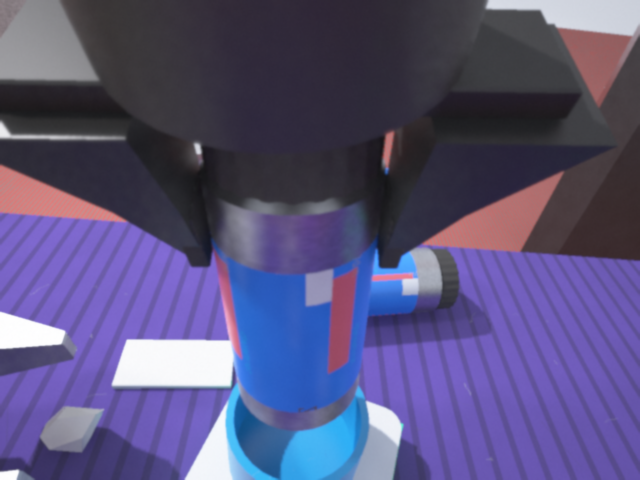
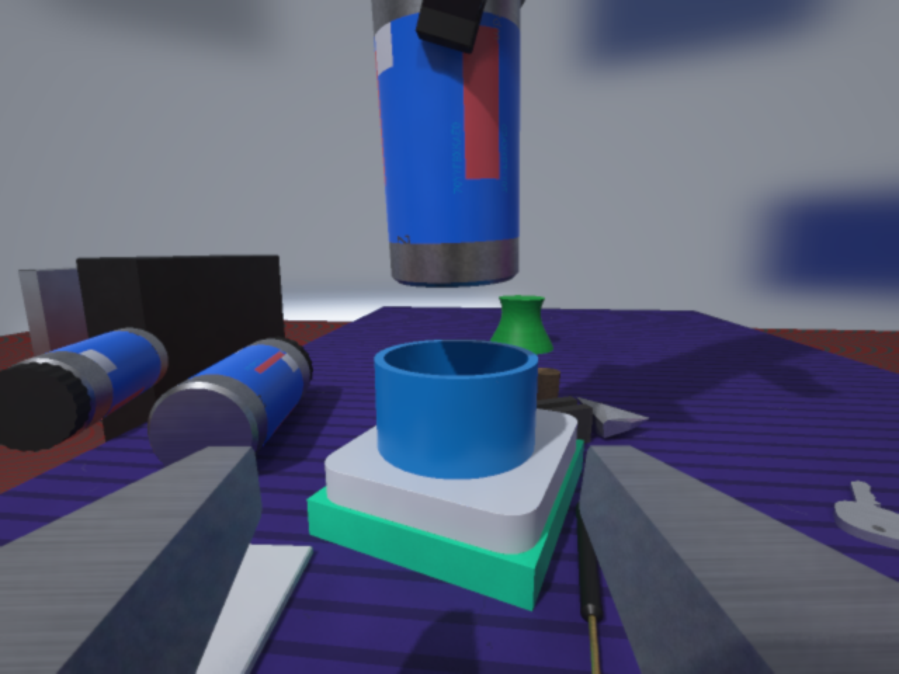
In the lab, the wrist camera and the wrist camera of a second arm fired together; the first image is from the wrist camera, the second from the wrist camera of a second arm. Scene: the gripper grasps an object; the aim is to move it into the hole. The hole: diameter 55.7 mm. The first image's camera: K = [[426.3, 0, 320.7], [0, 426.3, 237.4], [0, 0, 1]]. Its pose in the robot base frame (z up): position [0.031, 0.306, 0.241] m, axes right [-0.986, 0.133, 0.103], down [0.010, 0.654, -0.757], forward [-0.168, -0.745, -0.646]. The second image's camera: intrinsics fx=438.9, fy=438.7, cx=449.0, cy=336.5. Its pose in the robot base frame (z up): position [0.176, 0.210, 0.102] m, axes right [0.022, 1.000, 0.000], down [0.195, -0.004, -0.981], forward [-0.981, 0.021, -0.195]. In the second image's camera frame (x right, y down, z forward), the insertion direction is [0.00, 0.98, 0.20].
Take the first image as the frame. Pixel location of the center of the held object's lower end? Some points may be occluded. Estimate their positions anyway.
(298, 375)

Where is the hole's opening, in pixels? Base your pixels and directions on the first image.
(298, 413)

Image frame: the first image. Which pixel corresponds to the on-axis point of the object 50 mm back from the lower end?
(296, 284)

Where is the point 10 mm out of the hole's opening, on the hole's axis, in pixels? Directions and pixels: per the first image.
(300, 401)

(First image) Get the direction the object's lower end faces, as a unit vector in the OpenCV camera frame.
[-0.02, 0.78, 0.63]

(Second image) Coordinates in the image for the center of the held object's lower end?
(455, 278)

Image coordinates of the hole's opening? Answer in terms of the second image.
(456, 355)

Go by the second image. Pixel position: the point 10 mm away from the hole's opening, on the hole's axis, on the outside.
(456, 330)

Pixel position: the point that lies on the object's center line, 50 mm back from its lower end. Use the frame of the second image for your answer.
(450, 131)

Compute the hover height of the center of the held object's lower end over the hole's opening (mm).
30.0 mm

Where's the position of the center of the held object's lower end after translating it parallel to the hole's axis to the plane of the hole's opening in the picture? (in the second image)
(455, 356)

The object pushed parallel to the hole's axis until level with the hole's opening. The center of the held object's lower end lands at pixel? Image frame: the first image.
(294, 412)

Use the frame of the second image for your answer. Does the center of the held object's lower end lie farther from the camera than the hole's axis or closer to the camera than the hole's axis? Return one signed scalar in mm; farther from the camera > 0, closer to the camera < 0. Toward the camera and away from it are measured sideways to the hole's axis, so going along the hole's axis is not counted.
-1.8

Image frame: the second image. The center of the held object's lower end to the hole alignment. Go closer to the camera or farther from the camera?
Farther

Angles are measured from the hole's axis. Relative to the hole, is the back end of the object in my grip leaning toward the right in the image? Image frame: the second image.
No

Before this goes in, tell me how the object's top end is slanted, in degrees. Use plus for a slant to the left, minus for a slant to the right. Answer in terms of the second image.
+2°

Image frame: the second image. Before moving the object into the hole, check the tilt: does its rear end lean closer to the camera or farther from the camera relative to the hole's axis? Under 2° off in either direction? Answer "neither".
Closer

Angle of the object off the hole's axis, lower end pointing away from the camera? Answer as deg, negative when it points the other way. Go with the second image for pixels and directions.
5

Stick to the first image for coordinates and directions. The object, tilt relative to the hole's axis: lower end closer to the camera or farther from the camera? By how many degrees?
Closer, 1°
